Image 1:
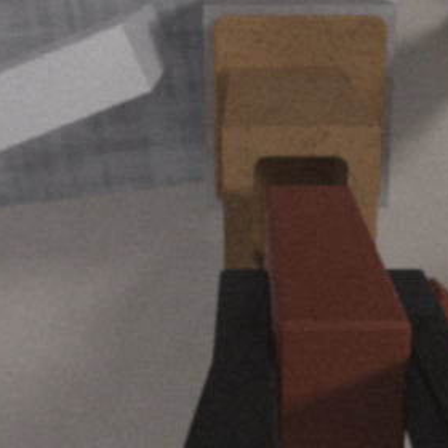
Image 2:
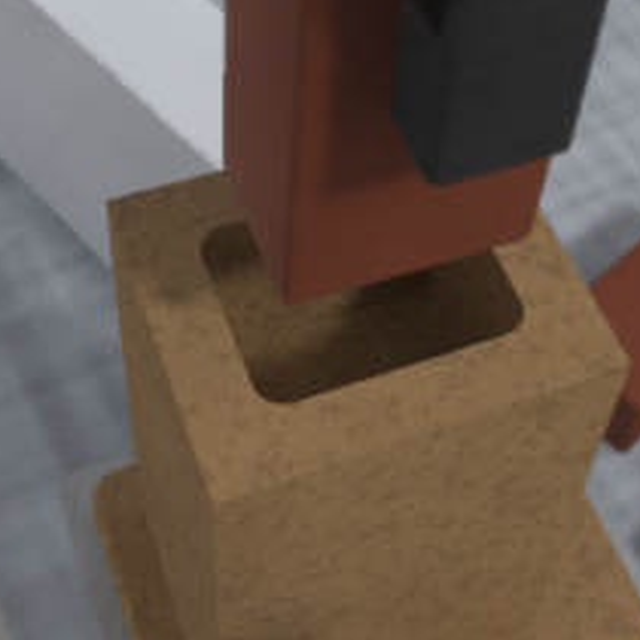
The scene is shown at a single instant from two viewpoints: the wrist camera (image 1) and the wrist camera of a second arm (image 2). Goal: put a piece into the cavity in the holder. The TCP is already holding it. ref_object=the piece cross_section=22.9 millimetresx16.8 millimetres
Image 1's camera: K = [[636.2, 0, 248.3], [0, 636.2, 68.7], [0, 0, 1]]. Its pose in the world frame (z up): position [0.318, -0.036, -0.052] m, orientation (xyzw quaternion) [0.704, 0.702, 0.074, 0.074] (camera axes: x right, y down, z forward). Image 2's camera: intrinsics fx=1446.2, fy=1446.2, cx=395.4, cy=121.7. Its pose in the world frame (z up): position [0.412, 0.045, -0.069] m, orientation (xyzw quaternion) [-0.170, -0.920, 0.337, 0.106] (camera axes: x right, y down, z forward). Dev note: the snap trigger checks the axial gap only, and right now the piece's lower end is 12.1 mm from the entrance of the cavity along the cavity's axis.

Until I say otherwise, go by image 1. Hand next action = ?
It's lined up and straight, so slide it straight in.
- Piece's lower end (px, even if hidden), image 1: (306, 238)
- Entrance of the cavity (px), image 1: (300, 214)
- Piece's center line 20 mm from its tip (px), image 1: (318, 293)
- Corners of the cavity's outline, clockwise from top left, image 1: (253, 156), (348, 156), (345, 269), (253, 269)
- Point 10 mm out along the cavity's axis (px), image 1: (304, 235)
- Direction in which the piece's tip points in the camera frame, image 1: [-0.01, -0.20, 0.98]
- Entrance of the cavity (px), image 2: (361, 279)
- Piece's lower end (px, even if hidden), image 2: (375, 200)
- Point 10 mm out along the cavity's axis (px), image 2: (368, 214)
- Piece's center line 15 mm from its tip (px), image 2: (391, 84)
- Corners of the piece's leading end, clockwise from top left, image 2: (230, 165), (451, 109), (523, 236), (289, 303)
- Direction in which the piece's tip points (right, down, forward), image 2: [-0.09, 0.65, 0.75]
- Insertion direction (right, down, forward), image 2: [-0.08, 0.66, 0.75]
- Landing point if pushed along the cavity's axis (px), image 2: (366, 280)
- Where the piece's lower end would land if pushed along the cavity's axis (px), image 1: (301, 212)
